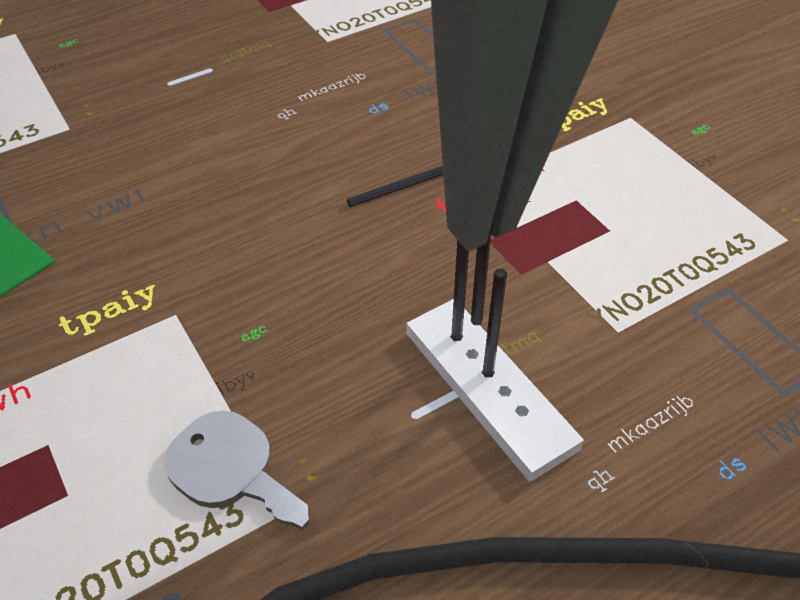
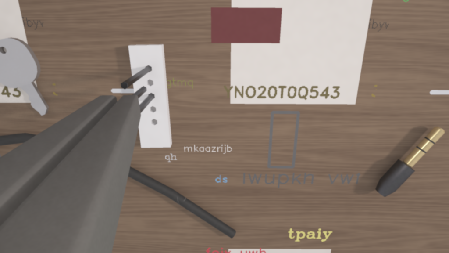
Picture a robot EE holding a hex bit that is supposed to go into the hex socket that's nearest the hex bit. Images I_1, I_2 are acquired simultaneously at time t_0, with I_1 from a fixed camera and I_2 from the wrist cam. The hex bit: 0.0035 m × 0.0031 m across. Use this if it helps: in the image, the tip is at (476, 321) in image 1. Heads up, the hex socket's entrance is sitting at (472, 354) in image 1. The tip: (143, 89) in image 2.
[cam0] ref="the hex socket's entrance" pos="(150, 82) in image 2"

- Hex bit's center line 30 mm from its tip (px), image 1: (483, 250)
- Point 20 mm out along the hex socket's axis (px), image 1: (476, 312)
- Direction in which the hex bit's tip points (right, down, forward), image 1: [0.01, 0.65, 0.76]
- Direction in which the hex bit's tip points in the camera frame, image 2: [0.00, -0.35, 0.94]
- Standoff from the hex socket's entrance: 15.6 mm
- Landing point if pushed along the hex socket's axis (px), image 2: (150, 82)
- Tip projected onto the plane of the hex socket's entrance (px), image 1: (473, 353)

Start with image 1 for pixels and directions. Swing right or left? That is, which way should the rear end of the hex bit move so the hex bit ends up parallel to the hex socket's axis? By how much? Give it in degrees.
0°

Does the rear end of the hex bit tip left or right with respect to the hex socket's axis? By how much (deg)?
0°

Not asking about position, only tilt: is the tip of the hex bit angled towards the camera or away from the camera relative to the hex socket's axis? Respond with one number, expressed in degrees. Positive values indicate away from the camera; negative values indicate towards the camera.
0
